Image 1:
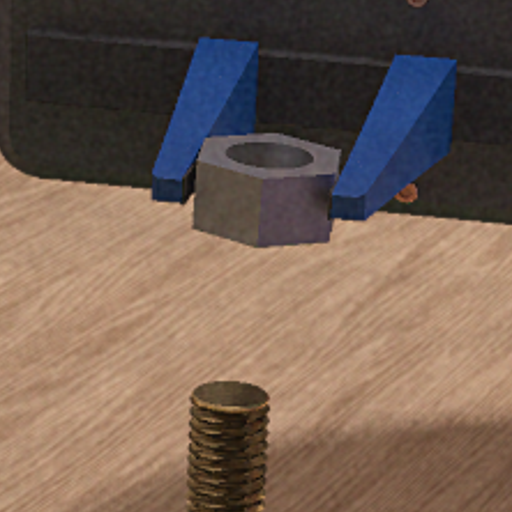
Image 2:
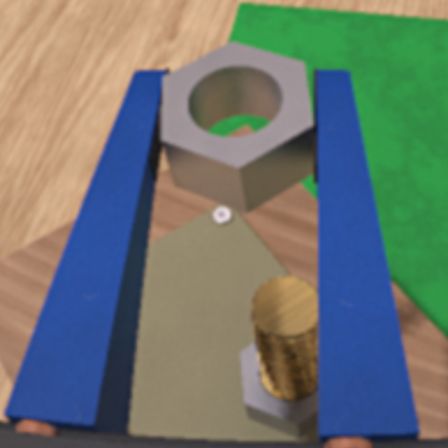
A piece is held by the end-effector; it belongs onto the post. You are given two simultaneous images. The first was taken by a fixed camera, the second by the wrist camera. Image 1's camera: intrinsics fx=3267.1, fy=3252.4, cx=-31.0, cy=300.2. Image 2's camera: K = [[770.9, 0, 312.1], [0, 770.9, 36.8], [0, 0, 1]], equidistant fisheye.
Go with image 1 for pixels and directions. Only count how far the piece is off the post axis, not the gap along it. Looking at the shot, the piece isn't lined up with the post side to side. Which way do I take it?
Left
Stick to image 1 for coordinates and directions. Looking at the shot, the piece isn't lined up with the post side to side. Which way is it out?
Right
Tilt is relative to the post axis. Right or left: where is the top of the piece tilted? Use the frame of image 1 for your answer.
right
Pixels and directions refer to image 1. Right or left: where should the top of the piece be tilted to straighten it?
left
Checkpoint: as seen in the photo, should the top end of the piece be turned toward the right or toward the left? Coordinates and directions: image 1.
left
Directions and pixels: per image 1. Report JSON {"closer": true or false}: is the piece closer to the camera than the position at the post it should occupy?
{"closer": true}
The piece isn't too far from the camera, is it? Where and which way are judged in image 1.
No, it isn't.
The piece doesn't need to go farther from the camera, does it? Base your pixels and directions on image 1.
Yes, it does.
